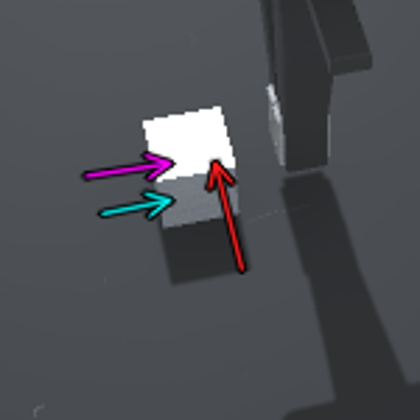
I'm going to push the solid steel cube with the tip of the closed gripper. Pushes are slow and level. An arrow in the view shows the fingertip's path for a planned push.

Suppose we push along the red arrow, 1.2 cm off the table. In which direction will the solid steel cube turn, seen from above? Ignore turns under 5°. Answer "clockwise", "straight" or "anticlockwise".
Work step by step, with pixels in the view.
The push goes from [242, 269] to [215, 163].
In the view, it goes mostly up.
The center of mass is at [191, 167].
The push's line passes right of the center of mass.
Pushing up, right of the center of mass, turns it counterclockwise.
Answer: anticlockwise
